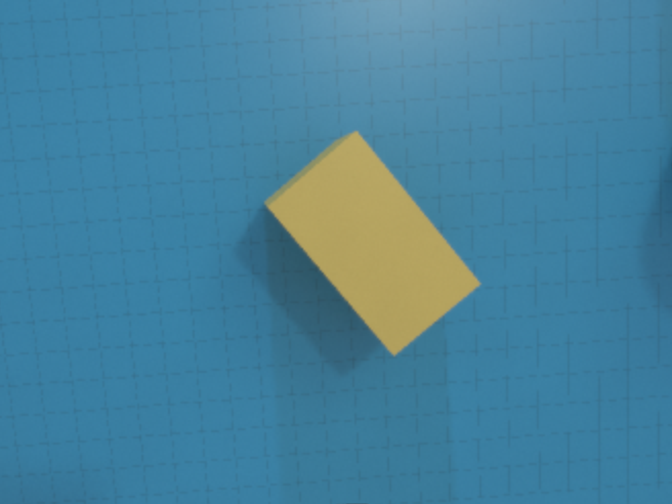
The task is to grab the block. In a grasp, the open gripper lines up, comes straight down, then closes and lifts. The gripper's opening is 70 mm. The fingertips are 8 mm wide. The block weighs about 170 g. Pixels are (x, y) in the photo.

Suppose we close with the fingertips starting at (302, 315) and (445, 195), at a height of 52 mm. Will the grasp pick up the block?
Yes.
